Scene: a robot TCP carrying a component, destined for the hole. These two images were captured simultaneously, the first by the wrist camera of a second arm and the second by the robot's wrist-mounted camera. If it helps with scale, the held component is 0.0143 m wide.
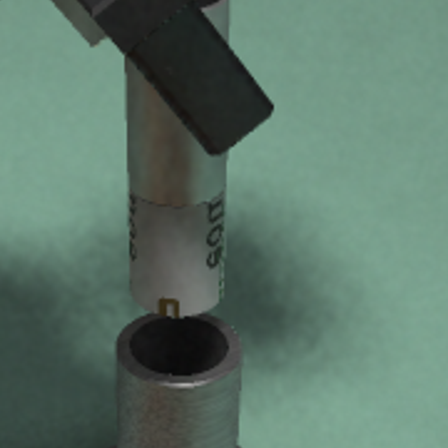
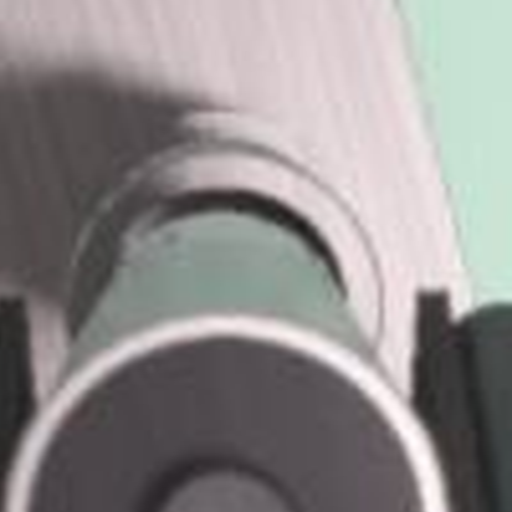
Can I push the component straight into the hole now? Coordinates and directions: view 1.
Yes. It's lined up and straight, so slide it straight in.
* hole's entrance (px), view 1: (179, 345)
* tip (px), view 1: (176, 291)
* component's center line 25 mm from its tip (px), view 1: (177, 149)
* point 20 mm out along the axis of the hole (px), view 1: (180, 238)
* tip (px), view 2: (221, 337)
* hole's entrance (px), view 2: (224, 310)
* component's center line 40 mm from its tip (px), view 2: (224, 473)
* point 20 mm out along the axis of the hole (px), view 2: (226, 352)
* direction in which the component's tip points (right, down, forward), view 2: [0.01, -0.10, 1.00]
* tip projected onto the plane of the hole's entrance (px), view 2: (220, 317)
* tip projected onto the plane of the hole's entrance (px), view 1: (176, 344)
